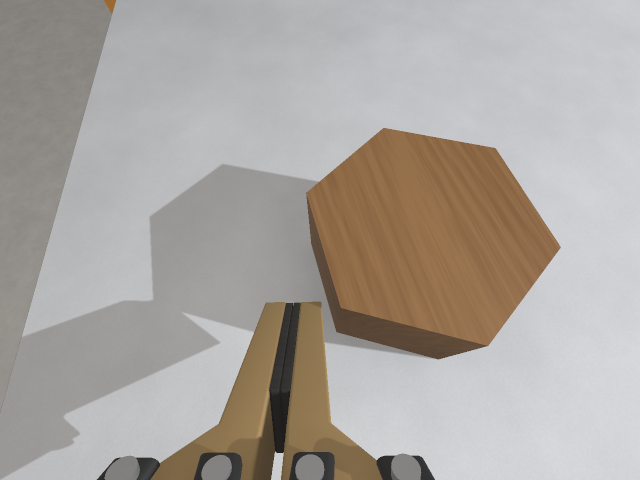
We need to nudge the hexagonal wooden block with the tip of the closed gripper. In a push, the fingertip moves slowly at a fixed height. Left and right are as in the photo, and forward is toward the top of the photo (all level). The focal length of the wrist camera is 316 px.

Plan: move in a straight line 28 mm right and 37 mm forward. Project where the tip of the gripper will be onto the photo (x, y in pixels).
[372, 227]

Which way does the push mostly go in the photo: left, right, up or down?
up

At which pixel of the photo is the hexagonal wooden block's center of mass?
[411, 245]

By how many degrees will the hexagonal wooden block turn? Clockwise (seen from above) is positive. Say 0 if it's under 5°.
14
